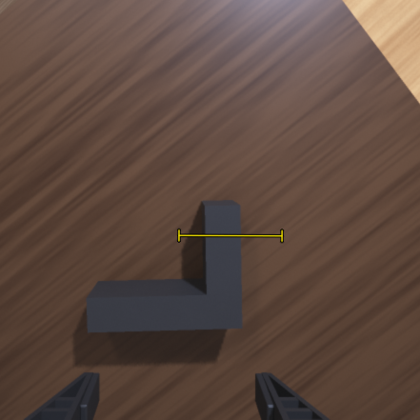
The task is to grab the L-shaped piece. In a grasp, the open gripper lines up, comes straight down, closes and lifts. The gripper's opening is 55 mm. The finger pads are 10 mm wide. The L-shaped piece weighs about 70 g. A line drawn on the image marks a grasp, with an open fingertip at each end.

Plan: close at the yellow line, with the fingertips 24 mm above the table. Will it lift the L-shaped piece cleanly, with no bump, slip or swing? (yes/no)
yes
